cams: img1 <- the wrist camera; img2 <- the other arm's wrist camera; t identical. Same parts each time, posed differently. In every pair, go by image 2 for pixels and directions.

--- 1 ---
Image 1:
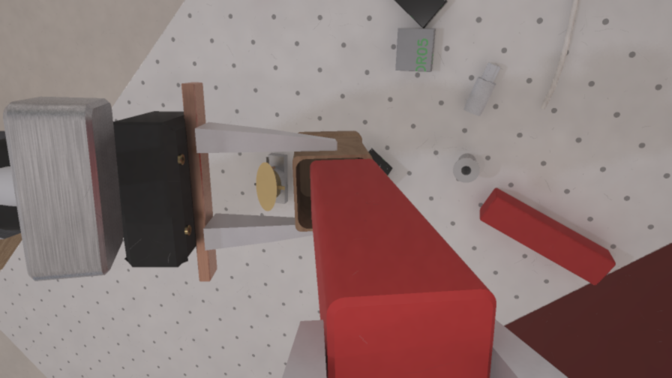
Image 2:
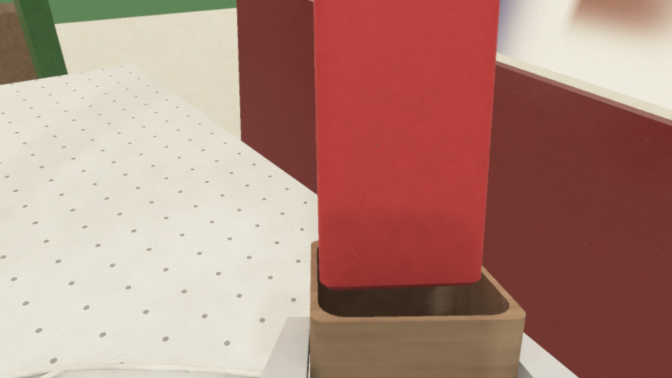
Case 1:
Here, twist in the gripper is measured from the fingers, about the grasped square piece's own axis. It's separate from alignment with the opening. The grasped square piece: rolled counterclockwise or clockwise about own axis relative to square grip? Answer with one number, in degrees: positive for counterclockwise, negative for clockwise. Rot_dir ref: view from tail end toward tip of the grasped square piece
0
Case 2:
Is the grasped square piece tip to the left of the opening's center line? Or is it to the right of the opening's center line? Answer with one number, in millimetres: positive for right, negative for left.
-2.4
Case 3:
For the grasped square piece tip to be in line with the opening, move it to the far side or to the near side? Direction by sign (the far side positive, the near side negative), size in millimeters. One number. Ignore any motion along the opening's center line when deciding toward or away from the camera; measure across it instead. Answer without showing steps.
-4.2

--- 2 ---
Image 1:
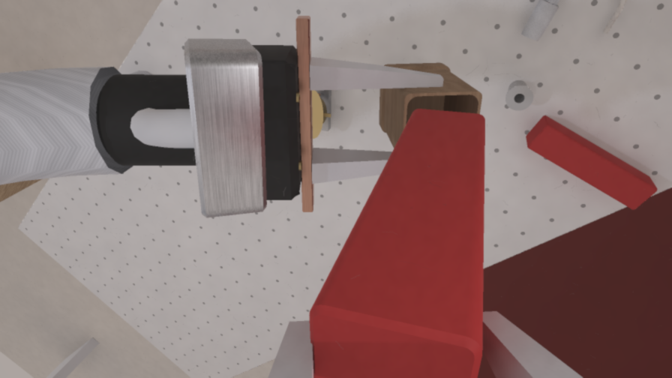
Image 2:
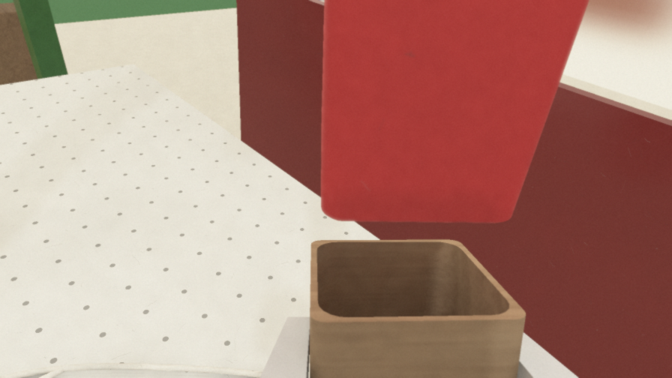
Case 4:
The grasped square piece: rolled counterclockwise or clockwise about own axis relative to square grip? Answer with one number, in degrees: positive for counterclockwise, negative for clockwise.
0
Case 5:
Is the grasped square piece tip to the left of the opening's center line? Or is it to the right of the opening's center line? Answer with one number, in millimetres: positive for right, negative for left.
-0.4
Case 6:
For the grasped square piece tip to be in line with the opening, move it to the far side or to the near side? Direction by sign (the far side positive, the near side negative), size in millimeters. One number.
+4.7

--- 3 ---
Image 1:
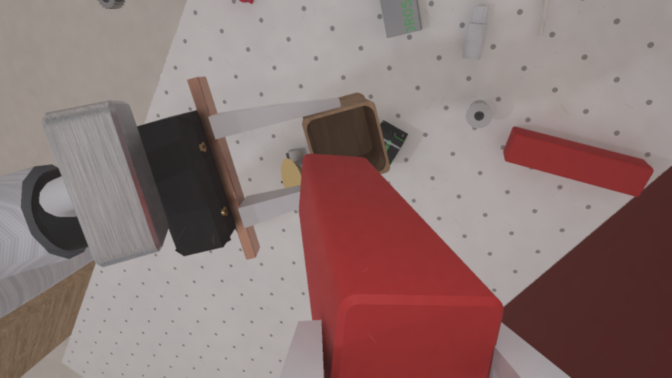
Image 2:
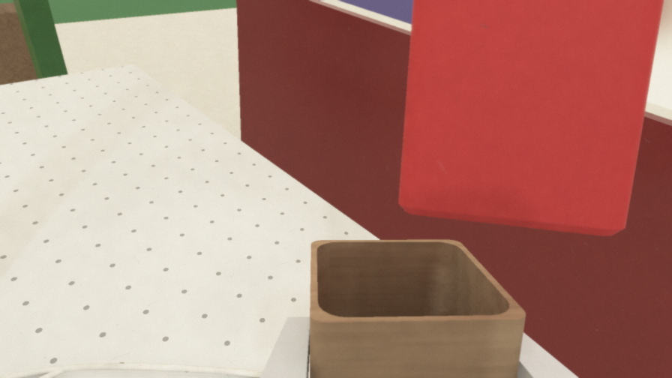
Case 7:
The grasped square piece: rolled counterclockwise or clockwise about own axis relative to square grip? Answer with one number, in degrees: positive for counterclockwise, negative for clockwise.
-6
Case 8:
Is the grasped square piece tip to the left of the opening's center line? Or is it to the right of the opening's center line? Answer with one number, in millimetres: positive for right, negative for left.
+16.5
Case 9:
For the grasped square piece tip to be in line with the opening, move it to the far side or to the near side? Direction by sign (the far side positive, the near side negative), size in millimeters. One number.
+6.7

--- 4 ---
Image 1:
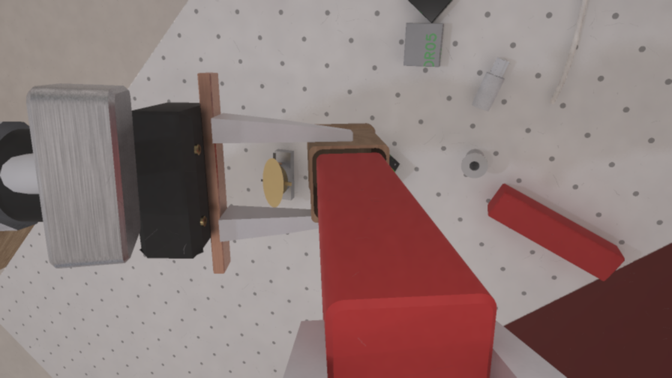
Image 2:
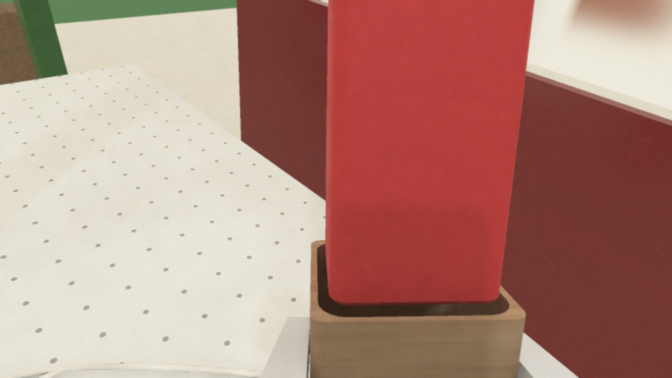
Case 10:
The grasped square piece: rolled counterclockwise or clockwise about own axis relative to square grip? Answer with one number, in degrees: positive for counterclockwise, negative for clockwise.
0
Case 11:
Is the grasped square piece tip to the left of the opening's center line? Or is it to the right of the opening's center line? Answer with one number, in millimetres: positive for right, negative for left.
0.0
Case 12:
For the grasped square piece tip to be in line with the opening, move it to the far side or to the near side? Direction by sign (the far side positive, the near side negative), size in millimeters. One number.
0.0

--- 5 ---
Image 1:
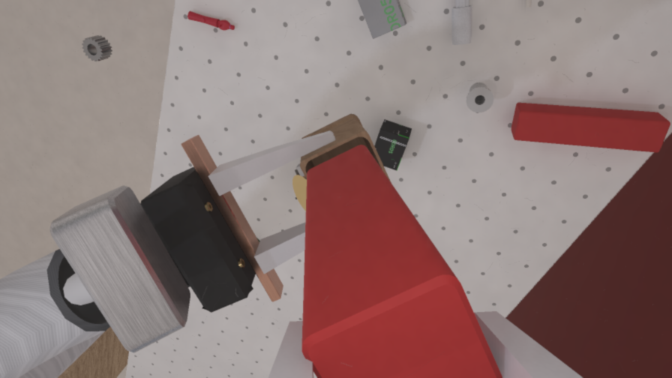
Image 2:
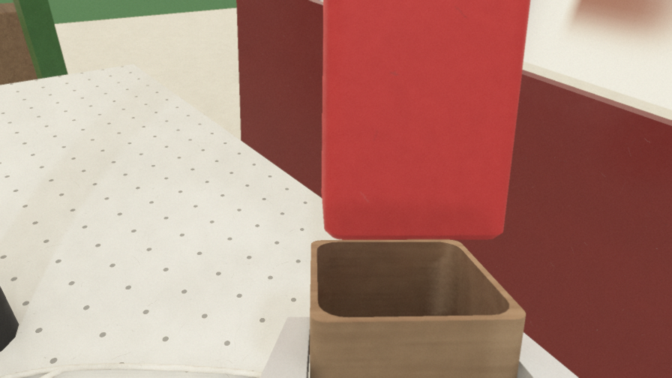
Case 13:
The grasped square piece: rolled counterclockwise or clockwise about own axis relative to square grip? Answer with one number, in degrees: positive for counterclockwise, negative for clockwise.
+25
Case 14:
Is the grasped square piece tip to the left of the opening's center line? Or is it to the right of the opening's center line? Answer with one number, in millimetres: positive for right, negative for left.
-0.8
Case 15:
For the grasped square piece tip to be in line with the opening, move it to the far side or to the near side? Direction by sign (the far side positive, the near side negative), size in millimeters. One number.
+0.9
